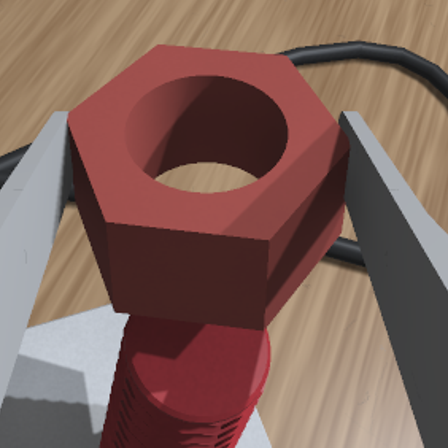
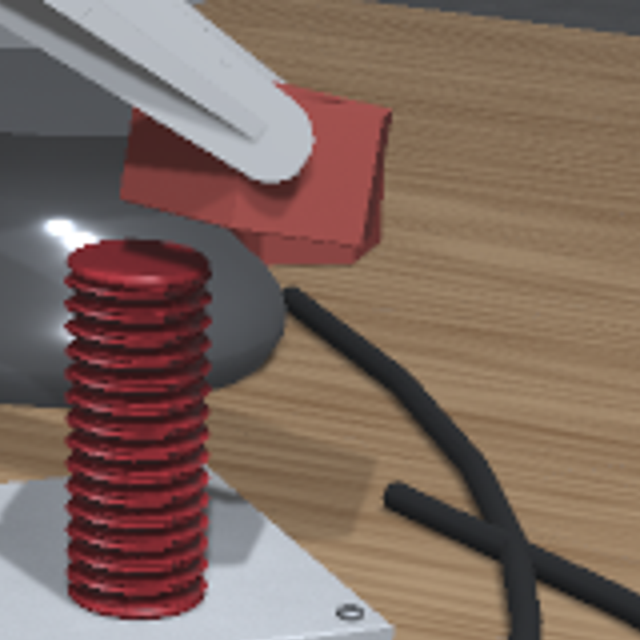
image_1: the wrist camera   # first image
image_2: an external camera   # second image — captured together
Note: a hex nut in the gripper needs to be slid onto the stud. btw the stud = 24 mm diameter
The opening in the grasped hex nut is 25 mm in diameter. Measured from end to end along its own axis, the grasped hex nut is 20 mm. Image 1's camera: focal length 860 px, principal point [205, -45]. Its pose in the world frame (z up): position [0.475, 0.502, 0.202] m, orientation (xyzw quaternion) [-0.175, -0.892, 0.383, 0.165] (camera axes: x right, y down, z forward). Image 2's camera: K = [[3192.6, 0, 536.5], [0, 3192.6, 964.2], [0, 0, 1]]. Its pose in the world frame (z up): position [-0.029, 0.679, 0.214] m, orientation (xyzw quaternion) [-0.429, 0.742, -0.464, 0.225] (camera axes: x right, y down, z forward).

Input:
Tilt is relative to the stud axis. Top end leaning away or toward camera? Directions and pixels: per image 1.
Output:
away
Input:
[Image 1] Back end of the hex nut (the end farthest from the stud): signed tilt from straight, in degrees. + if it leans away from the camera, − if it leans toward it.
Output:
5°
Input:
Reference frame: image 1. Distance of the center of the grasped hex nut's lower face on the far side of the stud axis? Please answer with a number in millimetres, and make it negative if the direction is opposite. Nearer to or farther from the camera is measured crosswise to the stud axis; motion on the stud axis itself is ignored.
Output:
17
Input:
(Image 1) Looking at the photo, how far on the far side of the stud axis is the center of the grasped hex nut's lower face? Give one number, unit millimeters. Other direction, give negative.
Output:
17
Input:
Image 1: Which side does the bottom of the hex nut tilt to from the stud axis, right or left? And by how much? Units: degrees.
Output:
11 degrees right
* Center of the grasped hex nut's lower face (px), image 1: [206, 218]
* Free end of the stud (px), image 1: [199, 342]
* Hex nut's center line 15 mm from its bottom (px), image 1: [206, 154]
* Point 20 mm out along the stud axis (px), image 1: [221, 278]
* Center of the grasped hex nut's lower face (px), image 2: [248, 218]
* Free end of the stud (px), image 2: [138, 257]
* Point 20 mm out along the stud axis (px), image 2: [139, 132]
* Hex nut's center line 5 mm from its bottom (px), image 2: [253, 187]
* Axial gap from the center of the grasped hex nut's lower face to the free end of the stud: 7 mm
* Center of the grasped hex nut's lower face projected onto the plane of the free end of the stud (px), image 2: [247, 261]
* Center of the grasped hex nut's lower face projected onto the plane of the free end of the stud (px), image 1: [199, 241]
